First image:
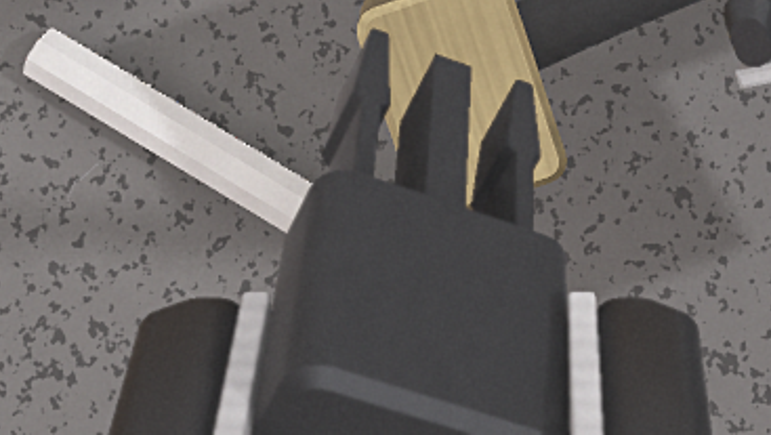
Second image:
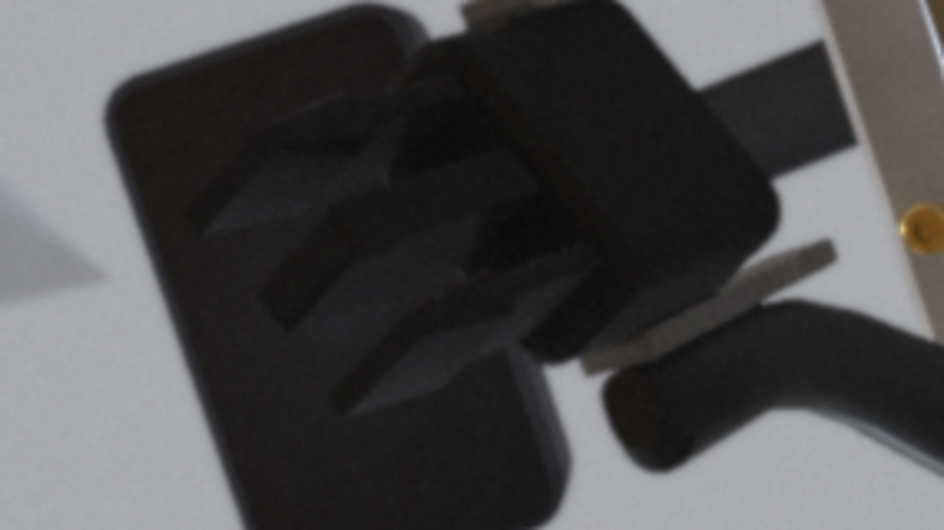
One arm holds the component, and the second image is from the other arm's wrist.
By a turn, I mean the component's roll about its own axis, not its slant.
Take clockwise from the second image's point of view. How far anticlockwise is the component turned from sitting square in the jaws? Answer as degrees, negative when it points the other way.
24

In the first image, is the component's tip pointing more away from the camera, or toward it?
Away
